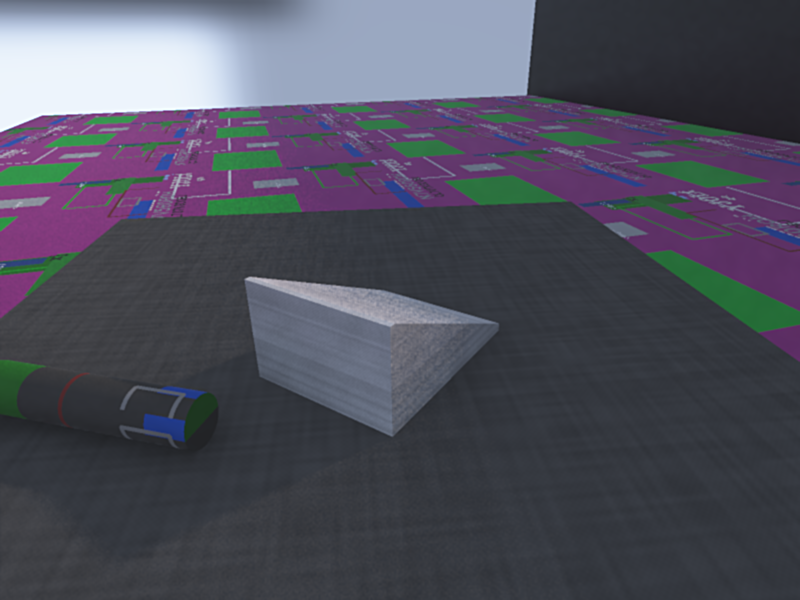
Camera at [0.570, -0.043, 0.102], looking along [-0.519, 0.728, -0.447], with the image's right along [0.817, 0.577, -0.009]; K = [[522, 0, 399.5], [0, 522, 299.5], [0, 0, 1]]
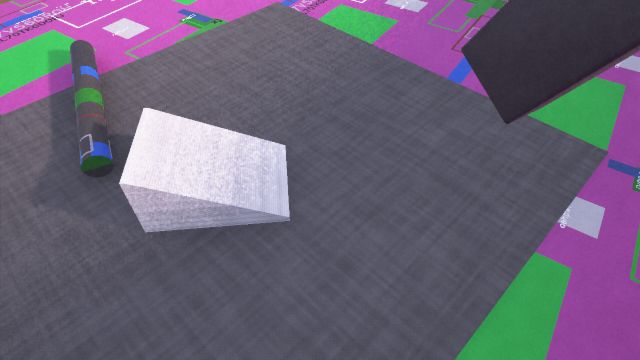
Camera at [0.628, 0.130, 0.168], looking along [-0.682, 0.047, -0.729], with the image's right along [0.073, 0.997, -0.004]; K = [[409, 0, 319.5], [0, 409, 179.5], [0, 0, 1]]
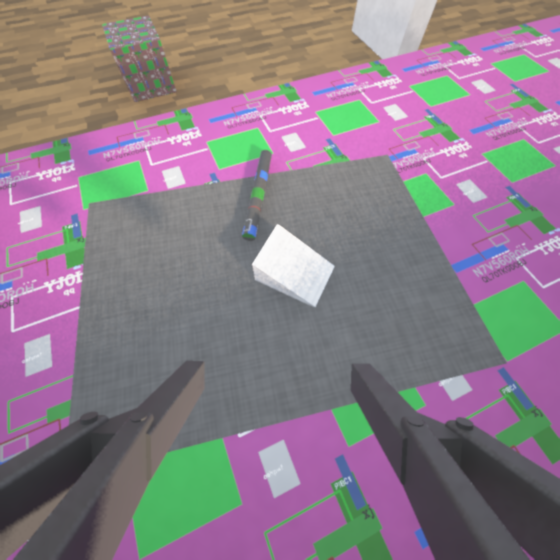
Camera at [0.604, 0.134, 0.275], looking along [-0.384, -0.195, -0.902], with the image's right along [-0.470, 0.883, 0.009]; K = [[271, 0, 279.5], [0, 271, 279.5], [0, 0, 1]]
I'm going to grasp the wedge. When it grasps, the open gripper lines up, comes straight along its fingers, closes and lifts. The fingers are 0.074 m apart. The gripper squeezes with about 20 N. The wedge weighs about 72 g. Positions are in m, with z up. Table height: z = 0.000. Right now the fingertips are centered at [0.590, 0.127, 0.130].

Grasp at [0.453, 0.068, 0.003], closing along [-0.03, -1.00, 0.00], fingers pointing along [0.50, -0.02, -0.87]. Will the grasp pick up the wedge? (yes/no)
no

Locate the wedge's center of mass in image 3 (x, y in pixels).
[287, 264]
